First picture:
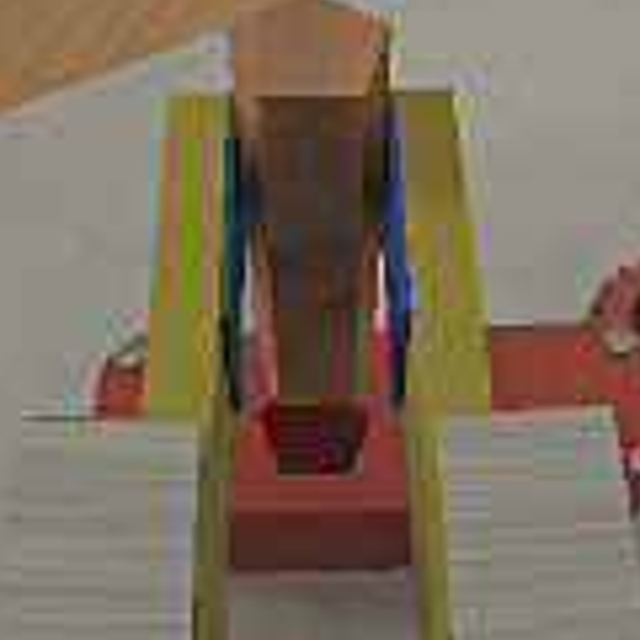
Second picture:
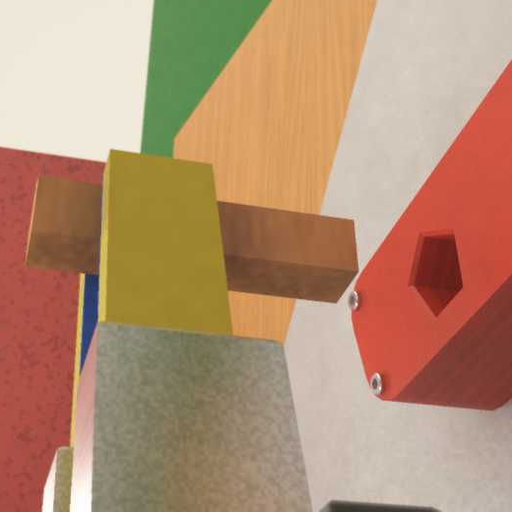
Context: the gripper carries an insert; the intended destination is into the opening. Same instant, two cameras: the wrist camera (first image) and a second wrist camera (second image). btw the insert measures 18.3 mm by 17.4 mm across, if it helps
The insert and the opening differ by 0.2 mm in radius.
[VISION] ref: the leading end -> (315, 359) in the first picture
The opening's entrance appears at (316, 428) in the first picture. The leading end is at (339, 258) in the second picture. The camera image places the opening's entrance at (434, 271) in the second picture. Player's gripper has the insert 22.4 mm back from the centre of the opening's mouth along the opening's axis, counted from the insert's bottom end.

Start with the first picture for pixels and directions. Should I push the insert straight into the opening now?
Yes. It's lined up and straight, so guide it straight in.
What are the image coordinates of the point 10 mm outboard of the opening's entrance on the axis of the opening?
(315, 399)
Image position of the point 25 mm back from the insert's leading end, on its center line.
(313, 263)
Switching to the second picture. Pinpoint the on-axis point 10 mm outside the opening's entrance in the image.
(392, 265)
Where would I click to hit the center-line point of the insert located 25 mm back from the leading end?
(227, 243)
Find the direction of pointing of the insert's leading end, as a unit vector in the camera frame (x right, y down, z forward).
[0.97, 0.14, 0.17]
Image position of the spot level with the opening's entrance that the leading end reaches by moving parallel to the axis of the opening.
(434, 270)
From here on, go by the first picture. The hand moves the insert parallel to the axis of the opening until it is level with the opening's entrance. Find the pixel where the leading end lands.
(317, 428)
